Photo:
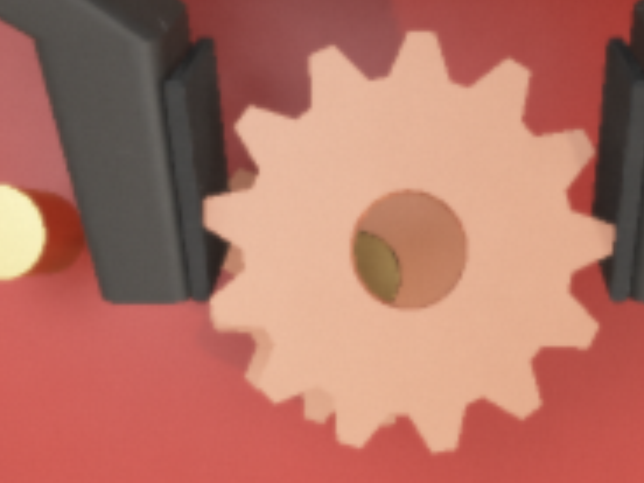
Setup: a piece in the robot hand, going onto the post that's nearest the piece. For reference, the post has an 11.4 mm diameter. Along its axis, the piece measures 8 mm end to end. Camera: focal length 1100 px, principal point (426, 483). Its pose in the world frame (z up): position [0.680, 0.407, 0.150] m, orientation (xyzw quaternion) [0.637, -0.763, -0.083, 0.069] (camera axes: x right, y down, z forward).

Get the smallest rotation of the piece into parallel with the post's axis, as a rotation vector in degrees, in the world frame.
[-1, -1, 0]
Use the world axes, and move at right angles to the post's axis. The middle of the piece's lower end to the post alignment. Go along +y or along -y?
+y
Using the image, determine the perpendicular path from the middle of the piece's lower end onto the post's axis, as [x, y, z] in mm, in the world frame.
[-2.1, 7.9, 0.0]
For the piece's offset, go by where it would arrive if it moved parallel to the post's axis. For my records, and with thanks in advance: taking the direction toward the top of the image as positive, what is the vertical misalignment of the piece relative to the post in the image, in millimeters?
+3 mm
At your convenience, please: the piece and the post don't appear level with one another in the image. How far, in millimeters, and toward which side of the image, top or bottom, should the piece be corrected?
Toward the bottom, 3 mm
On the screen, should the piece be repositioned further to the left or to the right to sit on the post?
It should be repositioned further to the left.
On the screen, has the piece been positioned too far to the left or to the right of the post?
It has been positioned too far to the right.
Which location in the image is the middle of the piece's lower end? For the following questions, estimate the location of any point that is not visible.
(409, 250)
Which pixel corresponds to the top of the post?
(353, 277)
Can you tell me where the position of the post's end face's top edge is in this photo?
(352, 231)
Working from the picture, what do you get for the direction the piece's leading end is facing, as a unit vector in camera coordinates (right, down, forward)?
[-0.01, -0.20, 0.98]
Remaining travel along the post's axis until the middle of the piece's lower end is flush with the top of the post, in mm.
Can't tell exactly when looking along the axis: roughly 11 to 26 mm. A side view would help.
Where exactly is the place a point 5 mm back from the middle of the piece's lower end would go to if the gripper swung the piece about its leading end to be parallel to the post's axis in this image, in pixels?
(408, 251)
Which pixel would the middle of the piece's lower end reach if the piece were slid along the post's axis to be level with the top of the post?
(411, 249)
